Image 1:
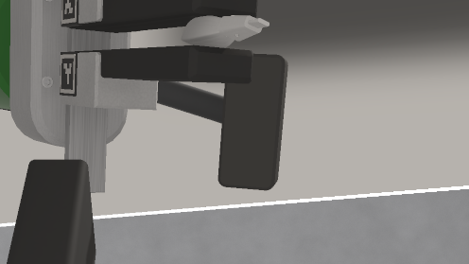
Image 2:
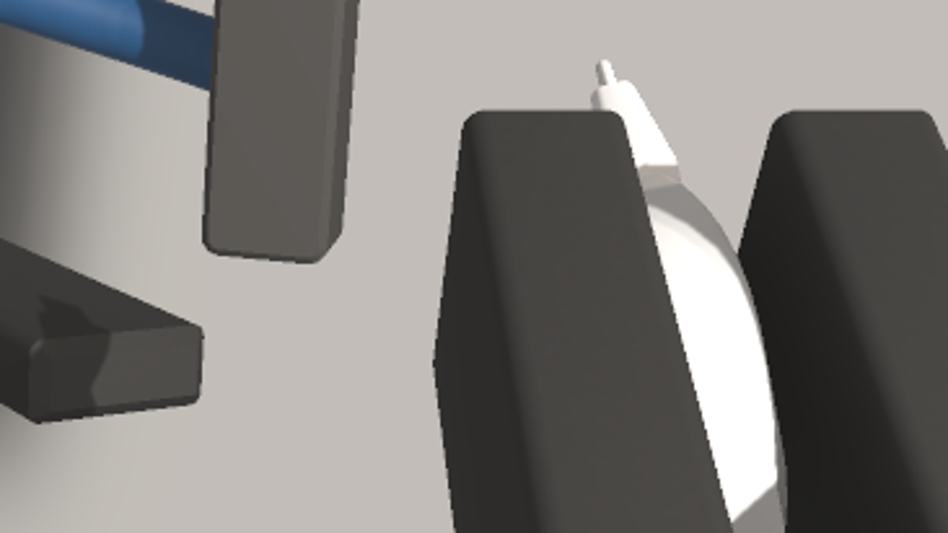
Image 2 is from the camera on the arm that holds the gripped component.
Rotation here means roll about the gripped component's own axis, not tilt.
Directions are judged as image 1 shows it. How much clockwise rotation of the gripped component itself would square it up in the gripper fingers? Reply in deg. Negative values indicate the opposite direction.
-18
